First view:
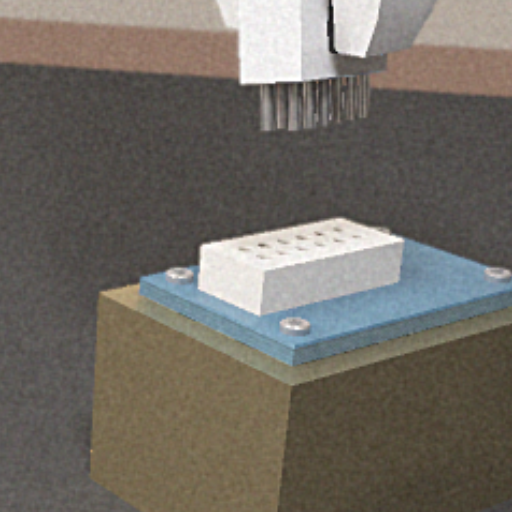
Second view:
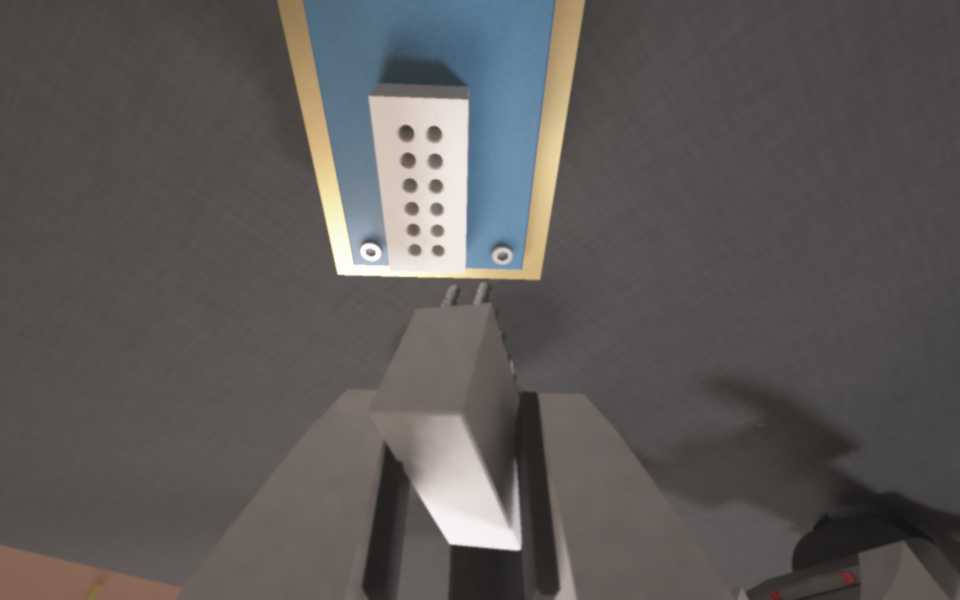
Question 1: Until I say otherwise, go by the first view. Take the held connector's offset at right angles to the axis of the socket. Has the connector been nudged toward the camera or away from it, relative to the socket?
Toward it

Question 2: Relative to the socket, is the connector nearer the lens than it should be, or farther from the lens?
Nearer

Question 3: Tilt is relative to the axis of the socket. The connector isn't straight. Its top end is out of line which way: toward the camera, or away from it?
away

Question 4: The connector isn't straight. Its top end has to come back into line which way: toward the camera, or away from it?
toward

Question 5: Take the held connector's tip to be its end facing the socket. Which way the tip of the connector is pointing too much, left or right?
It points too much to the right.
